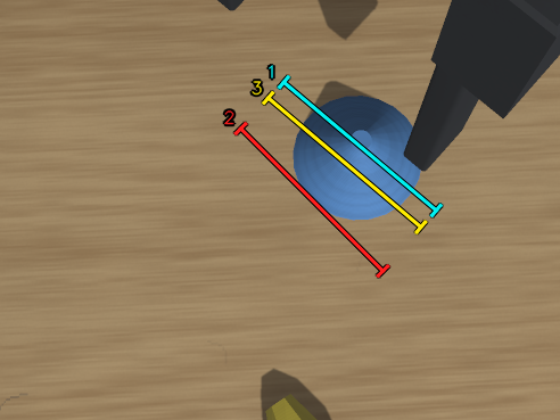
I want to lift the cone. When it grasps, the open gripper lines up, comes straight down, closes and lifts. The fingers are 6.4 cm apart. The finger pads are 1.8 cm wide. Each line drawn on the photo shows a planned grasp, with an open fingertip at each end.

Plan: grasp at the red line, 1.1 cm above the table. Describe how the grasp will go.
The fingers miss it, and close on air.
